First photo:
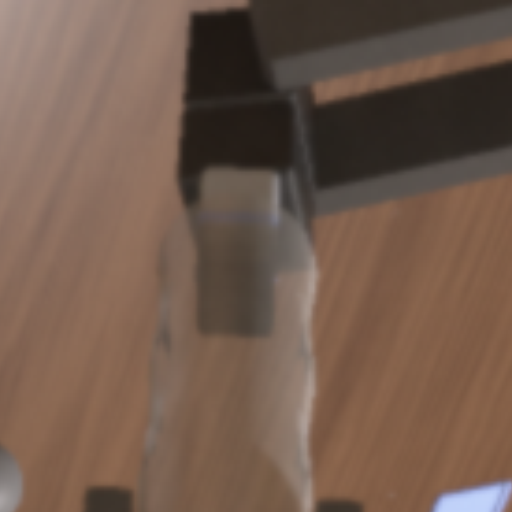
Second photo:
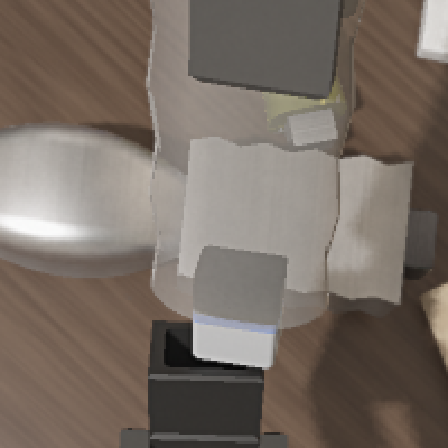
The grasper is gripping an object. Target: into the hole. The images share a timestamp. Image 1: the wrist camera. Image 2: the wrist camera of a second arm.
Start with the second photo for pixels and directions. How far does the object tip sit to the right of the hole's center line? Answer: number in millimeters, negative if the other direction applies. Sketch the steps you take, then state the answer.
Leading end at (236, 345), hole at (207, 348)
Gap along the axis ≈ 0.6 mm
Pushed straight in, it lands at (236, 349)
Its miss has a component of 29.7 px to the right
Scale that way ≈ 8.33 px/mm
Offset = 29.7 / 8.33 = 3.6 mm
=> 3.6
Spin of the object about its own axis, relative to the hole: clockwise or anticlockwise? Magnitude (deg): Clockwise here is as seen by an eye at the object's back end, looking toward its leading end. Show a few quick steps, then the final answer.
Across its leading end, its midline runs from (198, 340) to (275, 351)
Matched to the hole, that would run from (197, 344) to (275, 347)
So it's rolled about 10° clockwise
=> Clockwise, 10°
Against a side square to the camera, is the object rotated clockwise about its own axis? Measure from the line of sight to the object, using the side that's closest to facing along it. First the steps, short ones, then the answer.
Across its leading end, its midline runs from (198, 340) to (275, 351)
Square to the camera, that would run from (197, 343) to (275, 348)
So it's rolled about 8° clockwise
=> Yes
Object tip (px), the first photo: (240, 206)
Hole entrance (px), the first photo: (246, 228)
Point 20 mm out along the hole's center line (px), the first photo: (237, 398)
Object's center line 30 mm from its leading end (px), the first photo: (225, 473)
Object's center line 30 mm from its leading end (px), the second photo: (249, 112)
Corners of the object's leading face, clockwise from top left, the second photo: (203, 323), (279, 334), (271, 369), (193, 357)
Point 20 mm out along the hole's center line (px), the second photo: (211, 203)
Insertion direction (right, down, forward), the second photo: [-0.06, 0.69, 0.73]
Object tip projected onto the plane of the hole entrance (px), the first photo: (240, 201)
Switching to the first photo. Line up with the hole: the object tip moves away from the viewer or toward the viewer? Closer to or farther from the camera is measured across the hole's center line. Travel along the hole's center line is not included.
Away
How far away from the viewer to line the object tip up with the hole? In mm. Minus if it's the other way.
3.5
